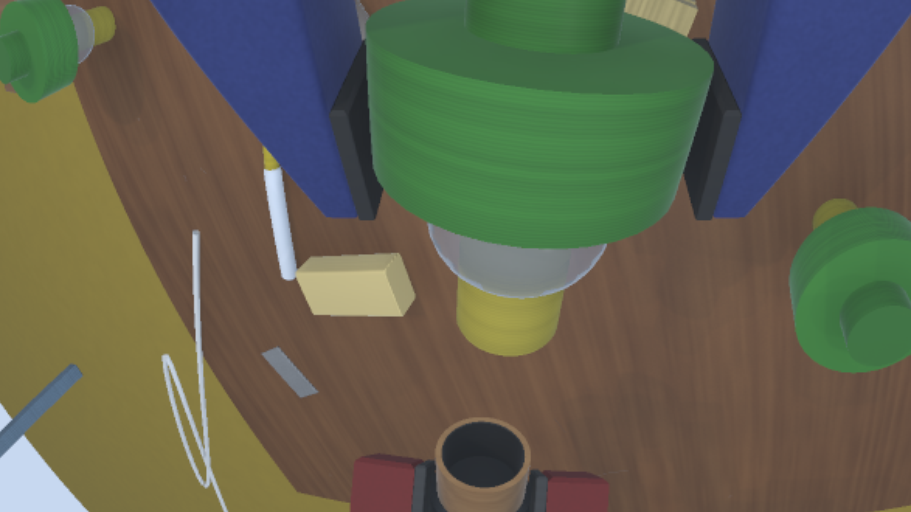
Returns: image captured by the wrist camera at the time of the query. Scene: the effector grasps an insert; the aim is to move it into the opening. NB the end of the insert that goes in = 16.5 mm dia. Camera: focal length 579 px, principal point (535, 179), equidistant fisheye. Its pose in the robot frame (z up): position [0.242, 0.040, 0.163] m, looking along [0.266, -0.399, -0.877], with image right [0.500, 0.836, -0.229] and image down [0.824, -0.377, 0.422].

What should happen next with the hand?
Move the insert 2 mm left. Then push it straight in.
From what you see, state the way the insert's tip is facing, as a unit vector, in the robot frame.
[0.79, -0.62, -0.04]
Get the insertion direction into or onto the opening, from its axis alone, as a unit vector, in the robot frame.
[0.80, -0.60, -0.01]
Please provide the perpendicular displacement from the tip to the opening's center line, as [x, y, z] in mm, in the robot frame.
[-1.3, -1.7, 0.7]
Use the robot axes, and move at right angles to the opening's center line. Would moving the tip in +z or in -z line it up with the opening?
+z
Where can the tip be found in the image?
(506, 321)
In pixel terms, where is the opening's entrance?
(483, 453)
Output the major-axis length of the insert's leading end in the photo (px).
96
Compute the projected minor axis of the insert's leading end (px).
65
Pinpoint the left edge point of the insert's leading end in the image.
(458, 316)
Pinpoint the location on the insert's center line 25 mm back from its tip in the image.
(522, 189)
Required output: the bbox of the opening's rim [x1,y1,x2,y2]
[442, 422, 523, 486]
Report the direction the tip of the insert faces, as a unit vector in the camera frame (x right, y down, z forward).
[-0.11, 0.86, 0.49]
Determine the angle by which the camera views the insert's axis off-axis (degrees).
46
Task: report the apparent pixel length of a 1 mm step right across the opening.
4.9
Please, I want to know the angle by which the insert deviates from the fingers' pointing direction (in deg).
15
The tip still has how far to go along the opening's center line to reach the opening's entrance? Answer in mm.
38 mm
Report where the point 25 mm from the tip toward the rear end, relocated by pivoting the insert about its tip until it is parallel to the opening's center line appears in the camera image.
(519, 186)
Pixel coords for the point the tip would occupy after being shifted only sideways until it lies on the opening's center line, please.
(492, 320)
